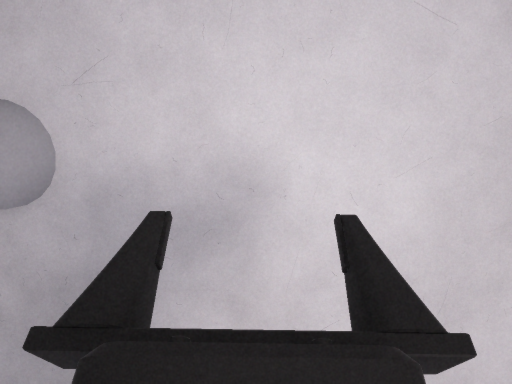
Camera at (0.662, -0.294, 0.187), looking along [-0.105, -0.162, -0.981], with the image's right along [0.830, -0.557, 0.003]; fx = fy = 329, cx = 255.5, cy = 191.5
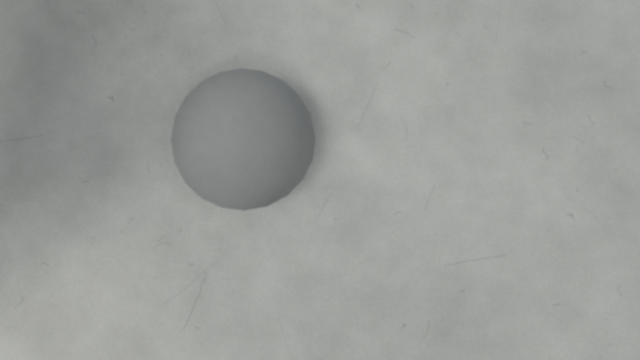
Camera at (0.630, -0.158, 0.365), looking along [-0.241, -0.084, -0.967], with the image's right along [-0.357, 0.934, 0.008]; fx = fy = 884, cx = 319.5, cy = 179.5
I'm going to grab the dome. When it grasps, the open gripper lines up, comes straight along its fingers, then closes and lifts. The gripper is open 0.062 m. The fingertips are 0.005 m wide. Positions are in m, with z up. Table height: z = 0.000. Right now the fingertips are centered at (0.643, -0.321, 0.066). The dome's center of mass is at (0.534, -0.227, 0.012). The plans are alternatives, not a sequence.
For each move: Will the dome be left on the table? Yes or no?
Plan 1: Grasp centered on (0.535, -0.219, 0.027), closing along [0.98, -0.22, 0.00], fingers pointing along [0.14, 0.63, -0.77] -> Yes
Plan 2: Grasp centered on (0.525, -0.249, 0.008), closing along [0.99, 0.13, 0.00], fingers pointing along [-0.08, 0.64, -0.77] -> Yes
